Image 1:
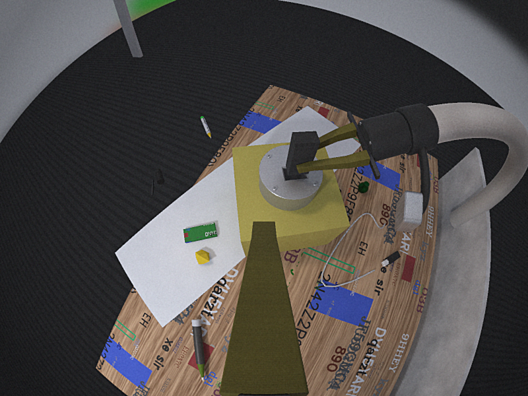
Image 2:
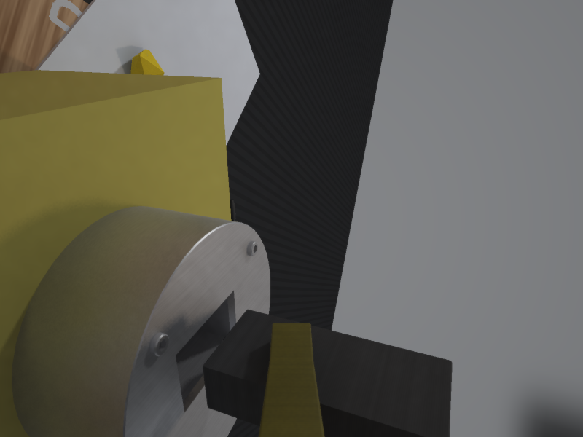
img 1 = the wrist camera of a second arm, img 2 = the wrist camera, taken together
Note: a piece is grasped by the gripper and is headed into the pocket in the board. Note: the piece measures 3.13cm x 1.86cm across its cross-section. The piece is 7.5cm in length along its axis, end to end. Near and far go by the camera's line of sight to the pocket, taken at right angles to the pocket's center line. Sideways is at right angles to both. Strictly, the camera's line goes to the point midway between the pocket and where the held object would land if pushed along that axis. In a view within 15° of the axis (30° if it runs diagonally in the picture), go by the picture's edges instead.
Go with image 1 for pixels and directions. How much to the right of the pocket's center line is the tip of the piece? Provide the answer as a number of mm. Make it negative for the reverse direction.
1.2
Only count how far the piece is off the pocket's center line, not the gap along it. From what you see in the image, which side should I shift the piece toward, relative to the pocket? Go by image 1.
The left
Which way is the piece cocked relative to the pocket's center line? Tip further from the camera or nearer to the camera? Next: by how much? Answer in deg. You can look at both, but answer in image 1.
0°
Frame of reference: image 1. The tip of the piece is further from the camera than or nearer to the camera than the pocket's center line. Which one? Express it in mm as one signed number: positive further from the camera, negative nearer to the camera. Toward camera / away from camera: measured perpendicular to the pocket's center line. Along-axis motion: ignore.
0.6
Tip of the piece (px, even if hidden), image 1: (296, 169)
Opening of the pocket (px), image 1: (295, 172)
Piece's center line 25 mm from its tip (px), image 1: (299, 160)
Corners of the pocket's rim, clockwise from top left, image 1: (282, 167), (304, 165), (307, 177), (285, 179)
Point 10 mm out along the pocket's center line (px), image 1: (296, 169)
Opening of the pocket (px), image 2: (210, 347)
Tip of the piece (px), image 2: (227, 354)
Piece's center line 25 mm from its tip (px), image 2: (292, 374)
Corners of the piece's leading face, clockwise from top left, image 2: (245, 310), (247, 346), (207, 405), (202, 365)
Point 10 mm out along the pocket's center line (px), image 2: (234, 354)
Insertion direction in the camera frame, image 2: [-0.93, -0.15, 0.33]
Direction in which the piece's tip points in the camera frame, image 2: [-0.93, -0.15, 0.33]
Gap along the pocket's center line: 7.8 mm
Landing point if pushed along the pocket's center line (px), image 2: (209, 349)
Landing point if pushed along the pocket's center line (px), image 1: (296, 172)
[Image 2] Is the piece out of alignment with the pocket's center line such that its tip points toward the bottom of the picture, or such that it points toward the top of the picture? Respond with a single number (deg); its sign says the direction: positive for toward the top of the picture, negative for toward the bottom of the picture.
0
